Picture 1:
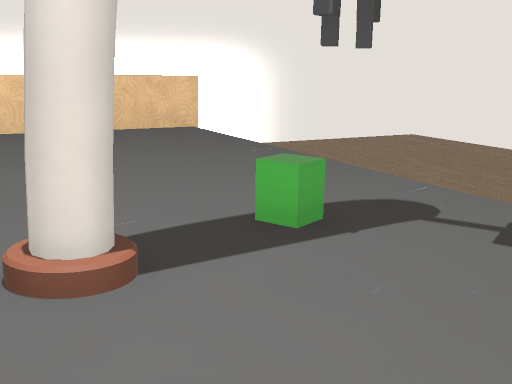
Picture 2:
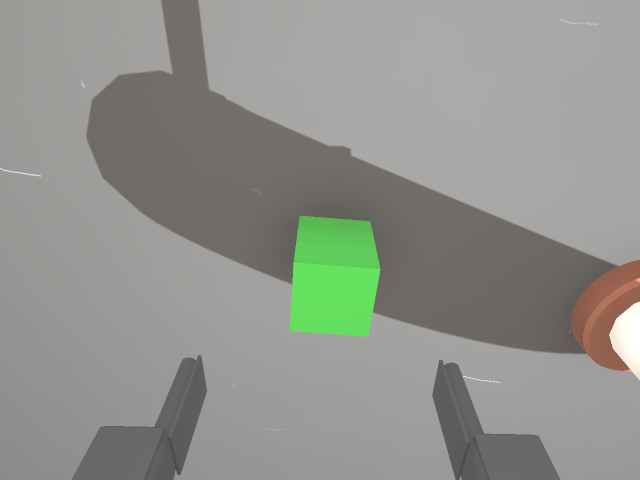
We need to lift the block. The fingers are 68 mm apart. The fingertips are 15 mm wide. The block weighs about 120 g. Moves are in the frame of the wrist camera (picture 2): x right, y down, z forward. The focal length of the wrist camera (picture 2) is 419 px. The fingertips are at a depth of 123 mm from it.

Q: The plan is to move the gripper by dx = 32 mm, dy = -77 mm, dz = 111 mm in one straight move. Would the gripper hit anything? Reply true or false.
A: false

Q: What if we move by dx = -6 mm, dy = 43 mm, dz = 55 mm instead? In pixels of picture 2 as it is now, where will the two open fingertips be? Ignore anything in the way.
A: [225, 433] and [384, 436]

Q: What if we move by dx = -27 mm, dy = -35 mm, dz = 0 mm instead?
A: [113, 255] and [344, 259]

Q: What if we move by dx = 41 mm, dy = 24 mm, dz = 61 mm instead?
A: [335, 383] and [490, 386]

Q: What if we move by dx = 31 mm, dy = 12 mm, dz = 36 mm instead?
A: [312, 374] and [491, 377]
